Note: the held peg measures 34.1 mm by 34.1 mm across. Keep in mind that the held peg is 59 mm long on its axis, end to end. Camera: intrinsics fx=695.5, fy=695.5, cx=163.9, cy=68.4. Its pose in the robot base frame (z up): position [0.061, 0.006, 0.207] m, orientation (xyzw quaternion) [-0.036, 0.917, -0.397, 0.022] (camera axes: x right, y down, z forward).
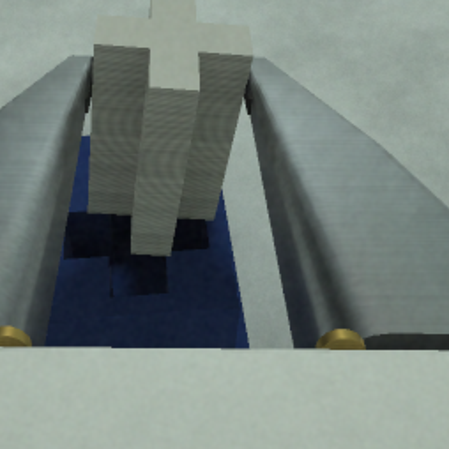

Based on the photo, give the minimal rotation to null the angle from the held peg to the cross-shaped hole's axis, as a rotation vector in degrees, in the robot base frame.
[-2, 6, 0]

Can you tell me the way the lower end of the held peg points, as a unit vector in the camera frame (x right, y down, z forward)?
[-0.10, 0.74, 0.67]

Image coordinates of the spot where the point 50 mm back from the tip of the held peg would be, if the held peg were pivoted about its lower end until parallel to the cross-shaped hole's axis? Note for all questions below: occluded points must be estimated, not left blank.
(146, 67)

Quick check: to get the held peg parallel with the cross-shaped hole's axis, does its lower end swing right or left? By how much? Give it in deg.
right, 6°

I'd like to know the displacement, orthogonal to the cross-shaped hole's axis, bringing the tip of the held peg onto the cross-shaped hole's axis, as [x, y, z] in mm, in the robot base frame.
[3.8, 6.6, 0.0]

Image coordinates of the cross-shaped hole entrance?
(135, 230)

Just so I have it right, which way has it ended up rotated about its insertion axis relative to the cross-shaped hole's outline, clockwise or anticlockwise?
Clockwise

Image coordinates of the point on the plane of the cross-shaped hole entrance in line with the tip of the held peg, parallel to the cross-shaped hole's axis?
(151, 210)

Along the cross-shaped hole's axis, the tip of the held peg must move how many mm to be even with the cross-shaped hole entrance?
4.6 mm

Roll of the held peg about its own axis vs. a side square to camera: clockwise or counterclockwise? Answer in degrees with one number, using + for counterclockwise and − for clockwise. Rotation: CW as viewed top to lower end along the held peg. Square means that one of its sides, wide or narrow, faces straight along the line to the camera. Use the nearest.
5

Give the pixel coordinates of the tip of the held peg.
(151, 200)

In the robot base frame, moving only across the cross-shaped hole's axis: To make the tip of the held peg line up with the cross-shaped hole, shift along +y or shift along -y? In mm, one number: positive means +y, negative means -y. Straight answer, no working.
6.6

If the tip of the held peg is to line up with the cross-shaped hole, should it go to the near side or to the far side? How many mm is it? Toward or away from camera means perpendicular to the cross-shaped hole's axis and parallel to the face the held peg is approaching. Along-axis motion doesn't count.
near side, 5.9 mm

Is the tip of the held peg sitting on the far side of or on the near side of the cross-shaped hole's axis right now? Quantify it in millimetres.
far side, 5.9 mm
